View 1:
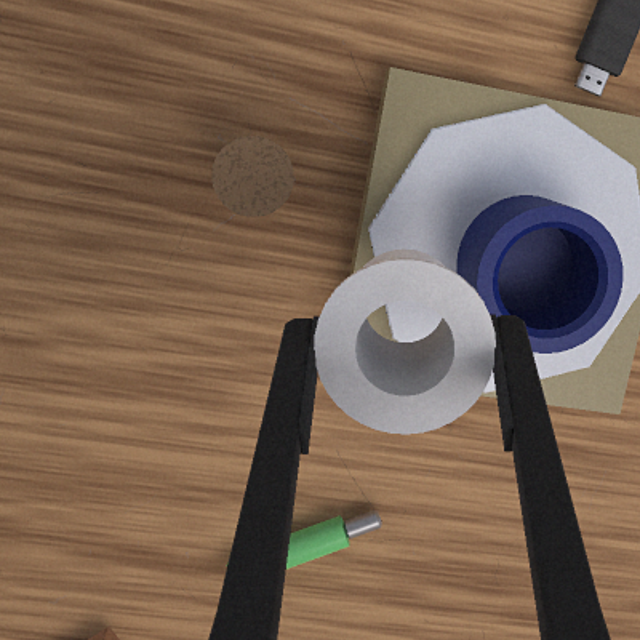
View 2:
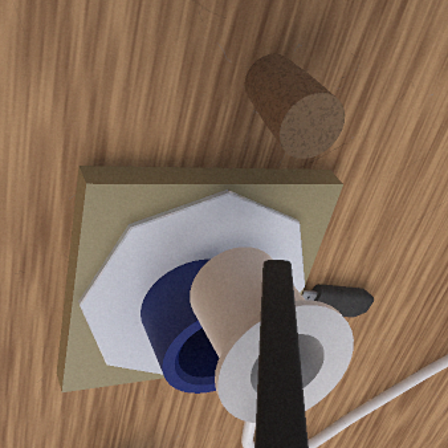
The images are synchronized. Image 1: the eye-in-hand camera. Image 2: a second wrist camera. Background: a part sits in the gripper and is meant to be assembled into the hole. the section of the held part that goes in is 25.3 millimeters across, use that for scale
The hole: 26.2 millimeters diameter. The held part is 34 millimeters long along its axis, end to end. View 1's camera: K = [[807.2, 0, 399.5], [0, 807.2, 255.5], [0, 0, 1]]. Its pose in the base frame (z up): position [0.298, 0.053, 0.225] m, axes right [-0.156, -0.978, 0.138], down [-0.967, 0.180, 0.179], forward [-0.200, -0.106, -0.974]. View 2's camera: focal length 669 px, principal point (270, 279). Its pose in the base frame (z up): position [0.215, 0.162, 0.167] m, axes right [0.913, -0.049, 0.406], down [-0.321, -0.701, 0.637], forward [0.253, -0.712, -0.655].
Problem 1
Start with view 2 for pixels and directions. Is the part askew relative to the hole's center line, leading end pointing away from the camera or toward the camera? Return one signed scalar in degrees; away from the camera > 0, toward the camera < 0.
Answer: 8

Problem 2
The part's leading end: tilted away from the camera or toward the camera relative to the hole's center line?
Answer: away

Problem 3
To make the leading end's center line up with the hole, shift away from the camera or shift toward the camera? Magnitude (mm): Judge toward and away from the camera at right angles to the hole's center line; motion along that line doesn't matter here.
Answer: away, 36.3 mm

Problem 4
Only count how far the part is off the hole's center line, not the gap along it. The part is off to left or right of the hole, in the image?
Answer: Right

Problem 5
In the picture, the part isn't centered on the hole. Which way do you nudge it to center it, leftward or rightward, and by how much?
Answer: Leftward, 12.8 mm

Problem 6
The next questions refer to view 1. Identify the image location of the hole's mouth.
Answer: (551, 280)

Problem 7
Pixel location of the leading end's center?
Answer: (404, 303)

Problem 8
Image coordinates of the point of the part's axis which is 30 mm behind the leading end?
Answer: (404, 343)

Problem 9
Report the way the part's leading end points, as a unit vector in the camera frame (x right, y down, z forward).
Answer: [0.00, -0.20, 0.98]

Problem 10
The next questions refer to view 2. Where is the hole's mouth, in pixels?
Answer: (219, 352)

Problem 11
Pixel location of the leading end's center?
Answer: (235, 288)

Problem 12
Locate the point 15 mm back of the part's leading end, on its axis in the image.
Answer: (257, 320)

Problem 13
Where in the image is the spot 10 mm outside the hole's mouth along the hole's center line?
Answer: (231, 375)

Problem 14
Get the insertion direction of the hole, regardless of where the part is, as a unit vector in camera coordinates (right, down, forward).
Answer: [-0.41, -0.64, 0.66]

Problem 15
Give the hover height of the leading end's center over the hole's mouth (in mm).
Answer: 11.4 mm

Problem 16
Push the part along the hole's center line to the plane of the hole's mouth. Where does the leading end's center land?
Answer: (220, 261)

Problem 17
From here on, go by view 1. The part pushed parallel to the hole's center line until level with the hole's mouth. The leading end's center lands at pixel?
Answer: (397, 292)
